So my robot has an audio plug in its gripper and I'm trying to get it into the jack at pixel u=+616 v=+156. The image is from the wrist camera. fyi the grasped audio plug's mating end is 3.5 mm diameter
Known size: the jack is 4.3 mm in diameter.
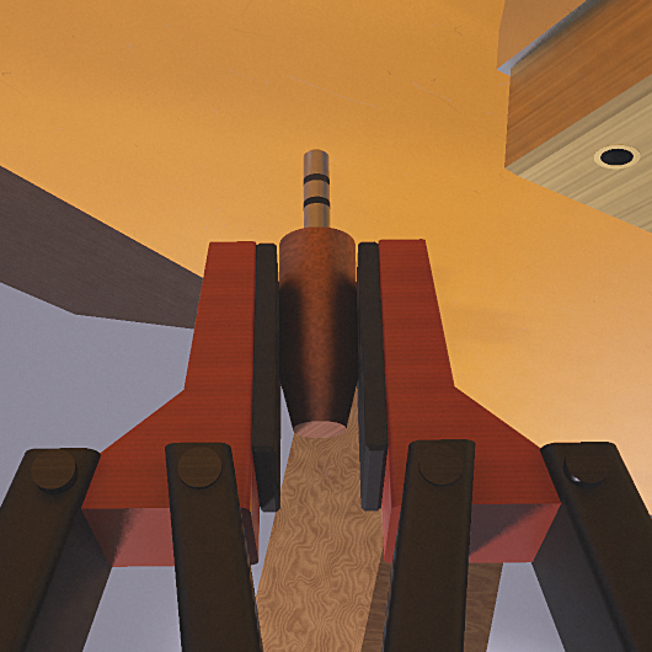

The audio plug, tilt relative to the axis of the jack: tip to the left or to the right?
left

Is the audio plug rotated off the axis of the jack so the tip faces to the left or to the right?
left

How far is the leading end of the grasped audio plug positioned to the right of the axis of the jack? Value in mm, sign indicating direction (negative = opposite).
-40.0

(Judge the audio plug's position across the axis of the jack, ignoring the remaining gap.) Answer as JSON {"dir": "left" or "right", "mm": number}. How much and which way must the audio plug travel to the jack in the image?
{"dir": "right", "mm": 40.0}
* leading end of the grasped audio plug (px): [316, 153]
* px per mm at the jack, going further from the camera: 4.2
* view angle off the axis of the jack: 58°
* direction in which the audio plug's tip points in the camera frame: [-0.01, -0.91, 0.41]
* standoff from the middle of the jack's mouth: 3.8 mm
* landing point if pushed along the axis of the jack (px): [319, 130]
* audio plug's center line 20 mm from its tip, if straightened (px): [297, 287]
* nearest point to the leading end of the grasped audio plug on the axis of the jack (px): [616, 181]
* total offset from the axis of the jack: 40.1 mm
